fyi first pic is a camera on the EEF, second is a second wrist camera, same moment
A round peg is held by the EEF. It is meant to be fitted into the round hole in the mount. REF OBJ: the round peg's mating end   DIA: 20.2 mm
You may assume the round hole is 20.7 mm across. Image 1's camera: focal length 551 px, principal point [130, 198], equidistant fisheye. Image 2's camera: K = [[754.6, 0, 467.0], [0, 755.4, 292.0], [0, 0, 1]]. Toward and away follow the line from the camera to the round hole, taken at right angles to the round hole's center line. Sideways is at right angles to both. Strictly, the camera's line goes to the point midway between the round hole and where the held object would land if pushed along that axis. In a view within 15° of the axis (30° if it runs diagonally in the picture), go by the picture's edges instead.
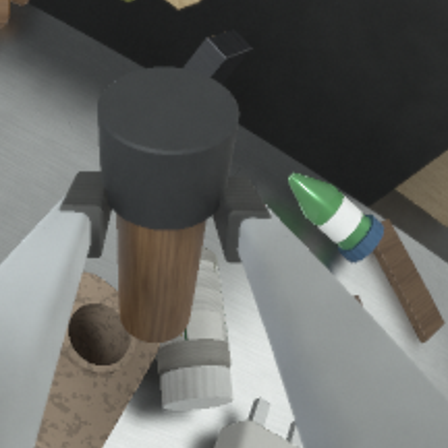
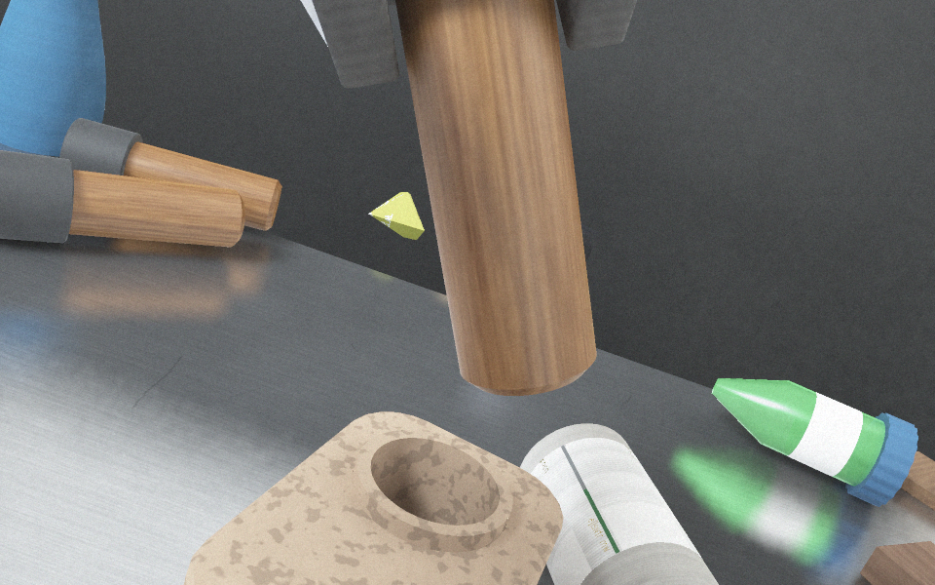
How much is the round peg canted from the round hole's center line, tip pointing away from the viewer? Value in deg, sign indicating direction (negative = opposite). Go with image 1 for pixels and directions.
+14
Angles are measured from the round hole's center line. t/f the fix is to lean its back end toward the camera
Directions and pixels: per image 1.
false
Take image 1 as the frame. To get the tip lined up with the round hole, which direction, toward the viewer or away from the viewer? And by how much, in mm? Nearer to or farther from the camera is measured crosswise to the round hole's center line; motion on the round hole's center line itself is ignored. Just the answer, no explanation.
6.4 mm toward
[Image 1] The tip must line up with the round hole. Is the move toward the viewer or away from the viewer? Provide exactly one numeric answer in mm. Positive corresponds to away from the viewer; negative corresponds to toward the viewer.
-6.4
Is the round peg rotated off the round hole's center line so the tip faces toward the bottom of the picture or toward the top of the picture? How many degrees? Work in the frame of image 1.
24 degrees down
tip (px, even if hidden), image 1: [154, 315]
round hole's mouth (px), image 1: [99, 333]
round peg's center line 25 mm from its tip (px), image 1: [158, 264]
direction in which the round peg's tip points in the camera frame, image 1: [0.00, 0.68, 0.73]
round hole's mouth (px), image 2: [436, 478]
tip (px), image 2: [529, 371]
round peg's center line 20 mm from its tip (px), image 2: [509, 240]
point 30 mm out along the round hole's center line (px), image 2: [497, 307]
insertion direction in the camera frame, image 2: [-0.30, 0.89, 0.35]
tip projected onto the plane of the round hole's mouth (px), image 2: [484, 485]
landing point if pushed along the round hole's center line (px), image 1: [123, 336]
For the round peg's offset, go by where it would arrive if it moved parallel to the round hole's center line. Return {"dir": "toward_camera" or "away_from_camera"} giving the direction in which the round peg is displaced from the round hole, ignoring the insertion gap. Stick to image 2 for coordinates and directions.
{"dir": "away_from_camera"}
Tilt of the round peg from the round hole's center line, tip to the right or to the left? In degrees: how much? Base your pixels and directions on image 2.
27 degrees right
